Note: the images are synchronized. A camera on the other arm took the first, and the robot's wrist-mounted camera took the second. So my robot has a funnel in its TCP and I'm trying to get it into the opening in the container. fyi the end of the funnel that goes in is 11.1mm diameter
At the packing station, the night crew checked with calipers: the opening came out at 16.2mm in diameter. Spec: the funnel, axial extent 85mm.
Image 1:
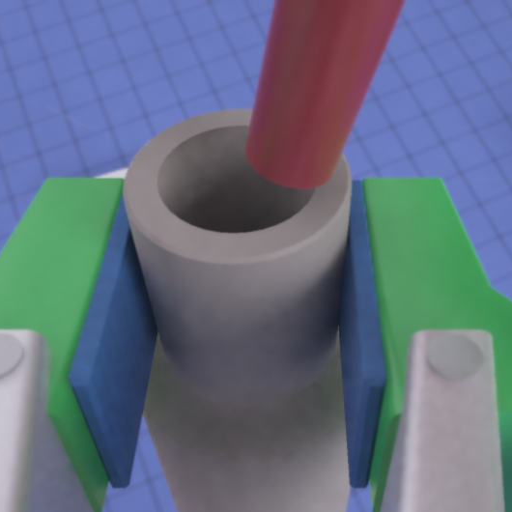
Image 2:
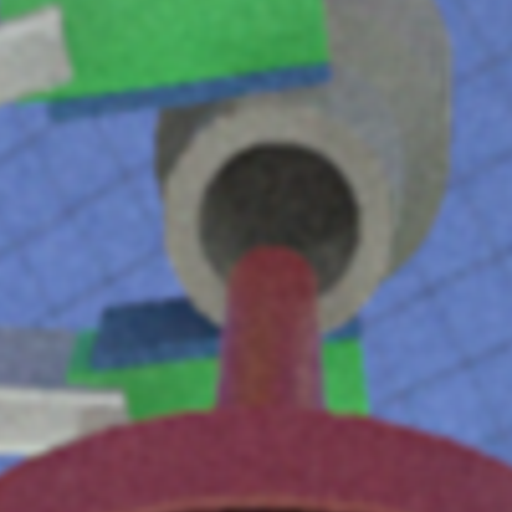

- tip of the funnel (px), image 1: x=290, y=157
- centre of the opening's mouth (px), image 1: x=237, y=175
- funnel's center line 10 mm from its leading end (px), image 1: x=318, y=66
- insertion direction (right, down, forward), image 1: [0.00, 0.66, 0.75]
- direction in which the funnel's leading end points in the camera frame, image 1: [-0.24, 0.67, 0.71]
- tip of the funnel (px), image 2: x=272, y=289
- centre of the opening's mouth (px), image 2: x=279, y=225
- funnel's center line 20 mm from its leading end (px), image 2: x=270, y=396
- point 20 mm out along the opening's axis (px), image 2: x=262, y=278
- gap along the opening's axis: 3.3 mm
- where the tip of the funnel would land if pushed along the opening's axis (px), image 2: x=274, y=281
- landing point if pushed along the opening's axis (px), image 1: x=290, y=182

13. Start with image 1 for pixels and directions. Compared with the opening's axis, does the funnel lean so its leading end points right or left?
left

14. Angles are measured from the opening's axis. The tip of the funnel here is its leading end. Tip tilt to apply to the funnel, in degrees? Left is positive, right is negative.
-13.8°

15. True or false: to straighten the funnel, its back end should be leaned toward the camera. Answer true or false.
true

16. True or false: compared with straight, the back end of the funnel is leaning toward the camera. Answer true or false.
false

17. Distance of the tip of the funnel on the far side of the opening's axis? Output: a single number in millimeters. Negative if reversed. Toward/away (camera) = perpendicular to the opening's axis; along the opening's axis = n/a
-1.4

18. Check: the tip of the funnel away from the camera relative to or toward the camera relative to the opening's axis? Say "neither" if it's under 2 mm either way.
neither
